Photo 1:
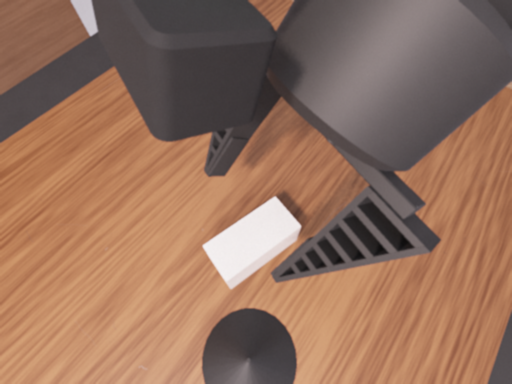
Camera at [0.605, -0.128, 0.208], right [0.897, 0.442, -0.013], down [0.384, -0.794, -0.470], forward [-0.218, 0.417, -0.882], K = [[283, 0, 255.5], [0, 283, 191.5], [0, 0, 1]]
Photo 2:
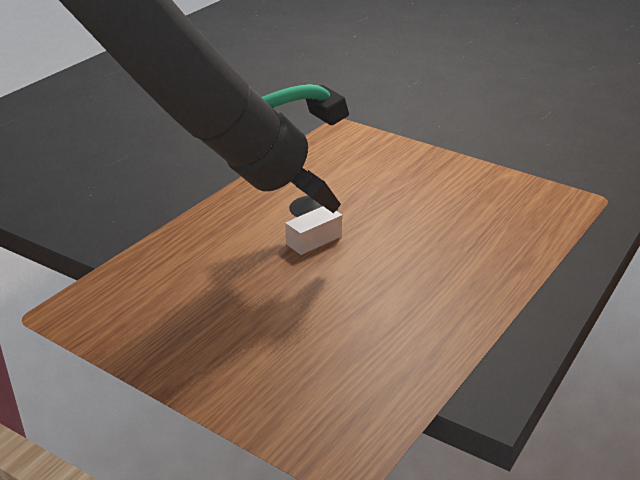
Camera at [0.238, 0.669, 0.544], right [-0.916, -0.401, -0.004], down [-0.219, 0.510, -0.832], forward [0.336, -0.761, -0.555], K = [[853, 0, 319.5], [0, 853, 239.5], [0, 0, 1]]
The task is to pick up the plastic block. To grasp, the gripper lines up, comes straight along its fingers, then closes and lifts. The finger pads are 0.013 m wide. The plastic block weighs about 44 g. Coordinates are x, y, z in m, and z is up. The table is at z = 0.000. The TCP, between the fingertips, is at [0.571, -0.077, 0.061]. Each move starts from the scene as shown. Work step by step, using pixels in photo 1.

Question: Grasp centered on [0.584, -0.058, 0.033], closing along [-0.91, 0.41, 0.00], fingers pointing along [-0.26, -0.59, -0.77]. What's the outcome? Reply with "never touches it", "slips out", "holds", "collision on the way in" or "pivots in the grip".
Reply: Open fingertips: [246, 186] and [312, 257]
Their height above the table: 0.033 m
Way in: clear.
The fingers overlap it by 0.001 m from their tips.
They meet a corner or a slope.
That's too steep for friction to hold.
Answer: slips out

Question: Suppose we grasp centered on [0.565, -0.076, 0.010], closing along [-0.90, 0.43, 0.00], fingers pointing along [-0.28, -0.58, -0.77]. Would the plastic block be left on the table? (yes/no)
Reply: Open fingertips: [216, 209] and [271, 279]
Their height above the table: 0.010 m
Way in: clear.
The fingers overlap it by 0.031 m from their tips.
Width at the pads: 0.028 m
Once gripped, the pads press on it head-on.
Weight: about 44 g
Center of mass: [253, 242]
The pads can hold that.
Answer: no
